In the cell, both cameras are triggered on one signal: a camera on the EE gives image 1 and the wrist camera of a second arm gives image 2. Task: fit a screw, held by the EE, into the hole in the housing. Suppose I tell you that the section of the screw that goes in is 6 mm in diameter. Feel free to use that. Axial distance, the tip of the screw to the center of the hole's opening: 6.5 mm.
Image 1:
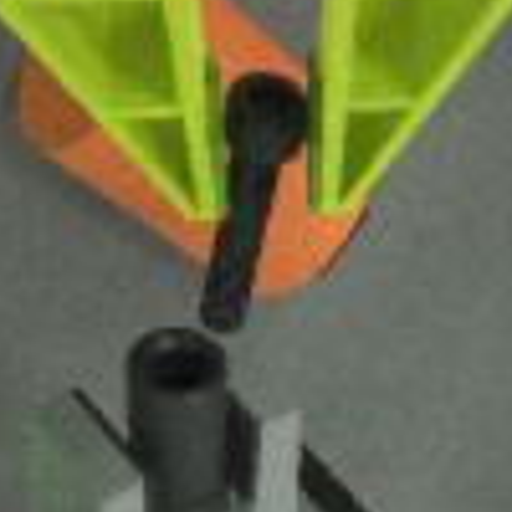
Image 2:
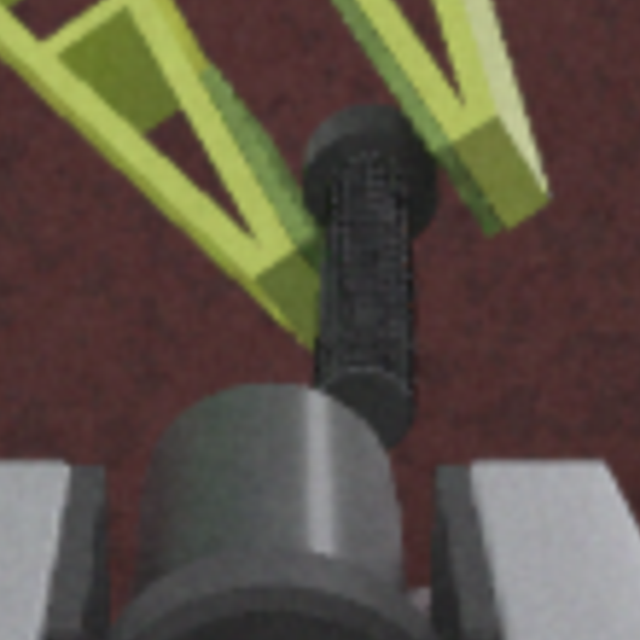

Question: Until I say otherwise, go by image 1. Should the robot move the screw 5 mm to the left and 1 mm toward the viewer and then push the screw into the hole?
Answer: Not yet. Swing the screw's back end 7° to the left and 4° away from the viewer, pivoting on its tip. Then make that move, and push it straight in.
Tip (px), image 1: (221, 319)
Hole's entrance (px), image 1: (177, 361)
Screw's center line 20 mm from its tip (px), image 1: (247, 199)
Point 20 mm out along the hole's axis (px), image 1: (179, 239)
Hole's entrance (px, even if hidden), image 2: (268, 496)
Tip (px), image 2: (362, 413)
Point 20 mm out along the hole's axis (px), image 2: (266, 355)
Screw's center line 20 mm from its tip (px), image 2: (368, 254)
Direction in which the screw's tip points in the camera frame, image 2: [-0.06, 0.52, -0.85]
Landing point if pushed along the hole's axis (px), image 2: (368, 462)
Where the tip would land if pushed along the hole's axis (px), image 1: (219, 356)
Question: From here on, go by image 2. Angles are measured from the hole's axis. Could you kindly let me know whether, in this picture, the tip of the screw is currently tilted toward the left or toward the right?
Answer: The tip is tilted toward the left.
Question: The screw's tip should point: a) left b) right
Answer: b
